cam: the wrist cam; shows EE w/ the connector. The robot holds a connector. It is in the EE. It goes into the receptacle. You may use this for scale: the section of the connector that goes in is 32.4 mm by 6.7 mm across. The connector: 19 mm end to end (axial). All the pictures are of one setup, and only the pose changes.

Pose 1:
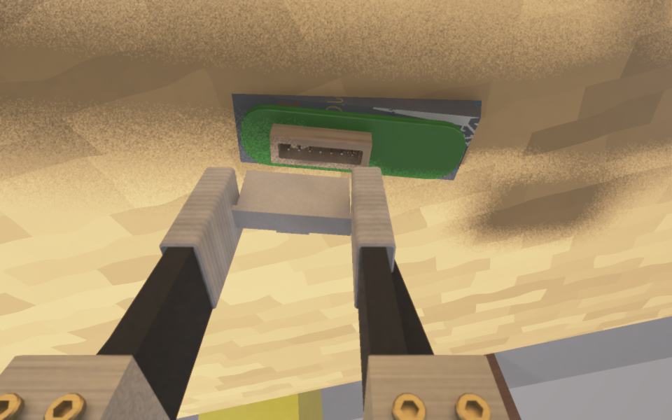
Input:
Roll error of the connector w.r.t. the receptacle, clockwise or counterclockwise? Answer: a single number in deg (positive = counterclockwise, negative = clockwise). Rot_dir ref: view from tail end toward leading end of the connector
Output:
-0.7
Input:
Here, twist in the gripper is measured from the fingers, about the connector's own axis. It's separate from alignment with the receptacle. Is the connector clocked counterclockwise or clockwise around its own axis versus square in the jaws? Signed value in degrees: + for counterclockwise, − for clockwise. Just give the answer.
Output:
-6.1
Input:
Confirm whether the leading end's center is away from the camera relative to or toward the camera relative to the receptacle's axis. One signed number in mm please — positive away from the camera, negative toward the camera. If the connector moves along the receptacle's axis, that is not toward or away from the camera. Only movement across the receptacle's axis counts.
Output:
-8.1
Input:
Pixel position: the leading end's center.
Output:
(298, 181)

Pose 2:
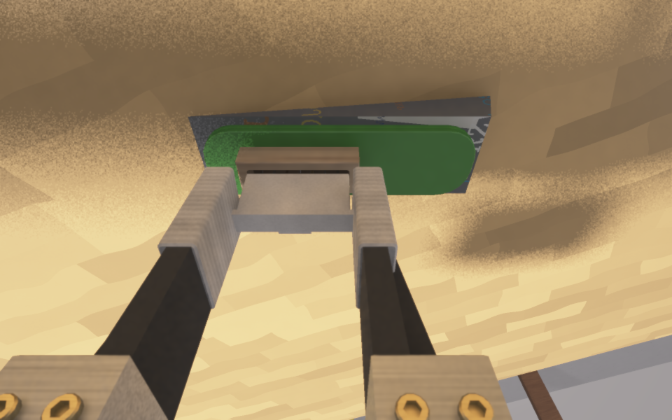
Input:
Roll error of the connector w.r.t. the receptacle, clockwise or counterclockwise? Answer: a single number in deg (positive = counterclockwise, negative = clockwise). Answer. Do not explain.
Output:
0.0
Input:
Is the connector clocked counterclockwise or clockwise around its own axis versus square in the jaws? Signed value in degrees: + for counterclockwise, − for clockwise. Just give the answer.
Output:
0.0
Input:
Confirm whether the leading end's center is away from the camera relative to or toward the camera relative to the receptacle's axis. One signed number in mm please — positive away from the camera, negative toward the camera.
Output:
0.0
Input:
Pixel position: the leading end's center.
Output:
(298, 181)

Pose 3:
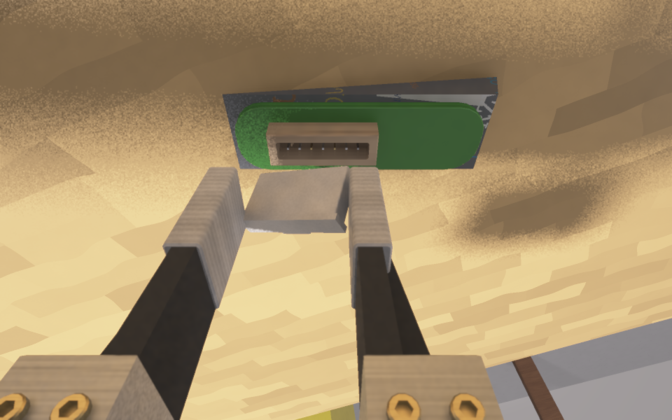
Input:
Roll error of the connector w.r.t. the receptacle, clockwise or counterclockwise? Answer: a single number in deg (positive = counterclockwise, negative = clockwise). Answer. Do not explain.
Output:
22.0
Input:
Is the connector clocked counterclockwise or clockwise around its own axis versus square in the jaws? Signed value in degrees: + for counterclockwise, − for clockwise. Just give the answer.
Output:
23.8
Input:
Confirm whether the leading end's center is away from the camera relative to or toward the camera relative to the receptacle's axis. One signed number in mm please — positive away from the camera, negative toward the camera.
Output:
-2.1
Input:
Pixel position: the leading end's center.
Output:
(306, 175)

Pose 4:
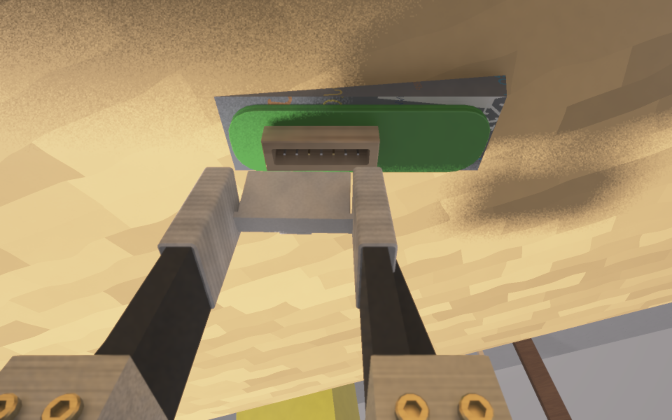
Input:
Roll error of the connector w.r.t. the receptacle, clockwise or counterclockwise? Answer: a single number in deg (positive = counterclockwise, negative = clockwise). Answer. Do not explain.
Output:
0.7
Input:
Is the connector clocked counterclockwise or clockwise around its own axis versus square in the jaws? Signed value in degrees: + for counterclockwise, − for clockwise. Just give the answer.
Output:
0.8
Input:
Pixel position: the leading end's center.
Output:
(299, 178)

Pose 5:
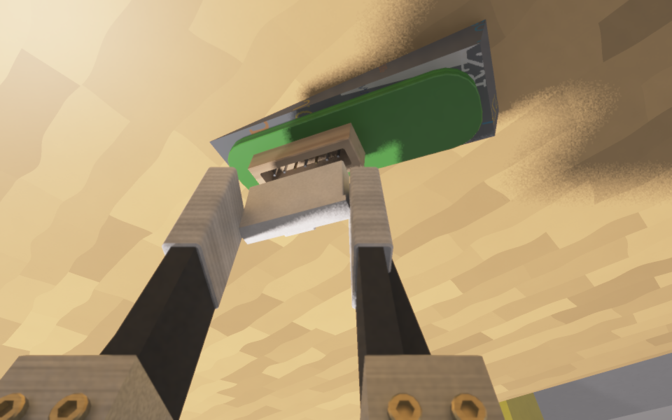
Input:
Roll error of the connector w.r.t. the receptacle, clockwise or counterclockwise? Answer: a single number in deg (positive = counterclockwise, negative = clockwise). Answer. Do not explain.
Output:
-4.2
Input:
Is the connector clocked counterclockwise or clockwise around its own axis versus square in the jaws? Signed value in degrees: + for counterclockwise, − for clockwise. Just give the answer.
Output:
19.9
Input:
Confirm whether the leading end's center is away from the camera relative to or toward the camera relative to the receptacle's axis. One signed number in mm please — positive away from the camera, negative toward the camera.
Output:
-2.3
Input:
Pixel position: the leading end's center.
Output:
(298, 181)

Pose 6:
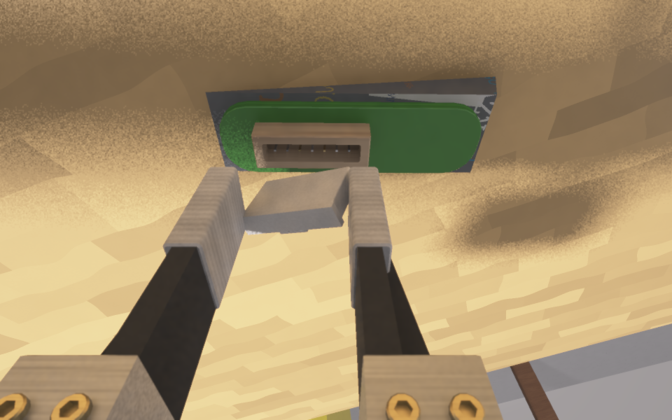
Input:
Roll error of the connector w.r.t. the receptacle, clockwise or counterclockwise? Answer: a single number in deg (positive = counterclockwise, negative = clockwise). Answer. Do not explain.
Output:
25.0
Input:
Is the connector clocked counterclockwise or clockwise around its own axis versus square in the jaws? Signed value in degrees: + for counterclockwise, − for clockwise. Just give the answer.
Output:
24.5
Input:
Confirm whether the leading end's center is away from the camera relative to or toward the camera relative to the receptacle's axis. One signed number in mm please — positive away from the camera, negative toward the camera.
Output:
3.3
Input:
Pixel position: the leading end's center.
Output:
(309, 182)

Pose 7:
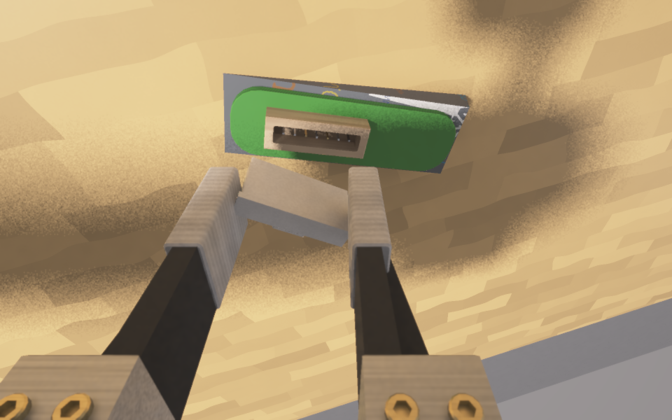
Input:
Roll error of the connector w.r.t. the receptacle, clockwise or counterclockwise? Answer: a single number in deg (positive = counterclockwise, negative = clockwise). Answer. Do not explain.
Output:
-14.7
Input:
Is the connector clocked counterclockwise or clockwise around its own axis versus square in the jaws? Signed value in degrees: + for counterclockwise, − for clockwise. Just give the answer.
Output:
-25.3
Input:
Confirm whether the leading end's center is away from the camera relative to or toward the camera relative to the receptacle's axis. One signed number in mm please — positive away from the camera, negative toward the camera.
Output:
0.4
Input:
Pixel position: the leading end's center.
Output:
(298, 181)

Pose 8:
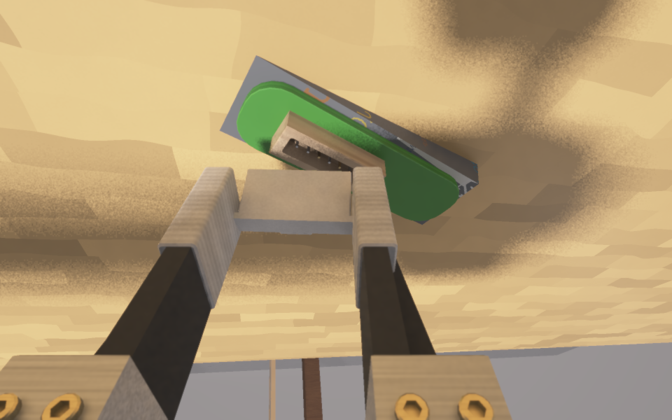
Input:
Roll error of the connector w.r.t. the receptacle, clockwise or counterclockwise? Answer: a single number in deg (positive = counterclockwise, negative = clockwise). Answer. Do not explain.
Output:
33.0
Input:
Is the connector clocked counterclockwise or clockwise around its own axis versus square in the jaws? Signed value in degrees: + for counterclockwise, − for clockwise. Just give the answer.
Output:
0.2
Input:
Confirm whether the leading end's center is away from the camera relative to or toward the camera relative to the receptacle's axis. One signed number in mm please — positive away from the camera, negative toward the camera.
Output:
-2.4
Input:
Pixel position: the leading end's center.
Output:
(300, 176)
